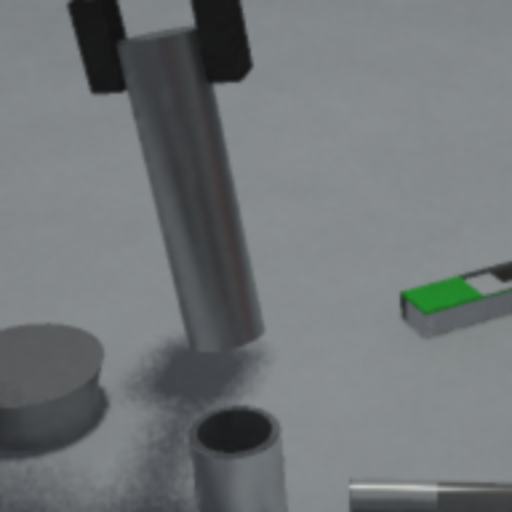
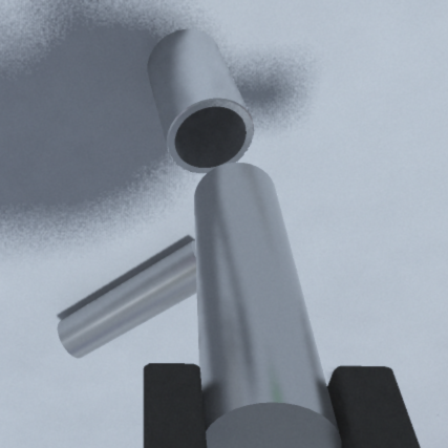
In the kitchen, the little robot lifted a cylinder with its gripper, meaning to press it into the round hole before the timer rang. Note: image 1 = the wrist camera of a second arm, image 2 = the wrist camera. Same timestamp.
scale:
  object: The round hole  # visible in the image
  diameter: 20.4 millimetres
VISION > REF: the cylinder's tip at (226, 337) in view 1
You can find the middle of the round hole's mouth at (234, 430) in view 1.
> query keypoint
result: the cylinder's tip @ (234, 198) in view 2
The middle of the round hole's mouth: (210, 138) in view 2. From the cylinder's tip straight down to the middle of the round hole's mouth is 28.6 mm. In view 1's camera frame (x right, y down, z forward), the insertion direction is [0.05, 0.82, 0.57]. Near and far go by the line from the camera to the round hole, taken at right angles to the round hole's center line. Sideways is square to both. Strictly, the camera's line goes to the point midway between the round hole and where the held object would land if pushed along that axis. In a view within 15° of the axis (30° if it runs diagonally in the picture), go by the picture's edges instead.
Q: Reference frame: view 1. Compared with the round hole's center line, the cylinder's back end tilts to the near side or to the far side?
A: far side
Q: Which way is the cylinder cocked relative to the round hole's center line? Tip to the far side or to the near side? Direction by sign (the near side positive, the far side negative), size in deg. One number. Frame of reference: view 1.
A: 11
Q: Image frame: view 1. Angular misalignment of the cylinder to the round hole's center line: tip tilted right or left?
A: right
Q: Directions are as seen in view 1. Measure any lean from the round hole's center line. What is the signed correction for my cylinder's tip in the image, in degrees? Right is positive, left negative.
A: -6°
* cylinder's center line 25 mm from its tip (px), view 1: (205, 242)
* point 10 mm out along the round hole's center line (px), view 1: (231, 399)
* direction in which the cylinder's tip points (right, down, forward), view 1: [0.18, 0.90, 0.40]
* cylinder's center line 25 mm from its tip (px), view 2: (242, 256)
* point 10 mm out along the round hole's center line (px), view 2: (217, 158)
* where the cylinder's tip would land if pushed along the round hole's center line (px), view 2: (211, 136)
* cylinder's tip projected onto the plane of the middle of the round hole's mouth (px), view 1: (236, 429)
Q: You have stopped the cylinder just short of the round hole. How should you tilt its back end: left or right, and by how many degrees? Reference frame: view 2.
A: Right, 6°
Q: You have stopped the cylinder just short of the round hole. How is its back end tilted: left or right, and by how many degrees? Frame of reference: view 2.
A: Left, 6°
